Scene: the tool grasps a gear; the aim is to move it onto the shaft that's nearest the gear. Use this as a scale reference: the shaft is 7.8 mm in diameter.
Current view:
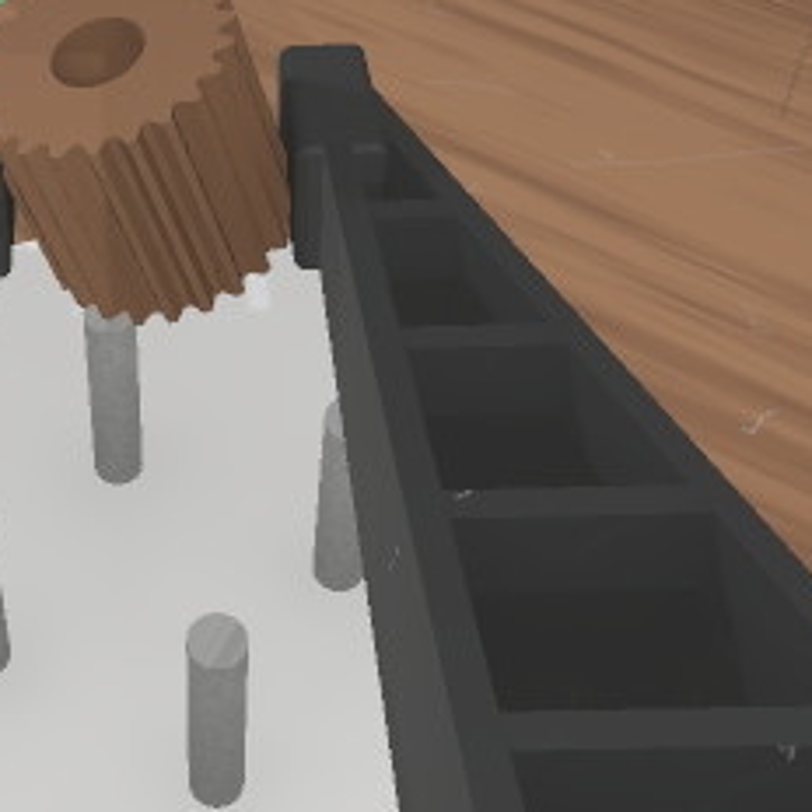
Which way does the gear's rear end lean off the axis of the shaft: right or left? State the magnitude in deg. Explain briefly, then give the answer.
Bottom at (172, 221)
20 mm back along its center line: (102, 63)
If it were straight, that would be at (169, 54)
The difference has a component of 67.0 px left
At about 12.24 px/mm, that's 67.0 / 12.24 = 5.5 mm
Its rear end leans asin(5.5 / 20) = 16° that way, so its bottom points right
Answer: left, 16 degrees
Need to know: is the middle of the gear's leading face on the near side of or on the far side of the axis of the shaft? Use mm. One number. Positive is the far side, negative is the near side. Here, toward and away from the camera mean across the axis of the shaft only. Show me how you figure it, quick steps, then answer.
Bottom at (172, 221), shaft at (217, 640)
Gap along the axis ≈ 84.0 mm
Pushed straight on, it lands at (182, 686)
Its miss has a component of 46.3 px to the near side
Scale that way ≈ 7.34 px/mm
Offset = 46.3 / 7.34 = 6.3 mm
Answer: -6.3
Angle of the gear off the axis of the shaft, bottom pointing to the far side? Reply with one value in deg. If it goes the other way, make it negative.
1
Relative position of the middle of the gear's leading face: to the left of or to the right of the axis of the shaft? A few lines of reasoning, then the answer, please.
Bottom at (172, 221), shaft at (217, 640)
Gap along the axis ≈ 84.0 mm
Pushed straight on, it lands at (182, 686)
Its miss has a component of 35.4 px left
Scale that way ≈ 8.08 px/mm
Offset = 35.4 / 8.08 = 4.4 mm
Answer: left
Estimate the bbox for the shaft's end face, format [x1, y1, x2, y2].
[186, 613, 248, 668]
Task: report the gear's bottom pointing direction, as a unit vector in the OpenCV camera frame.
[0.32, 0.67, 0.67]
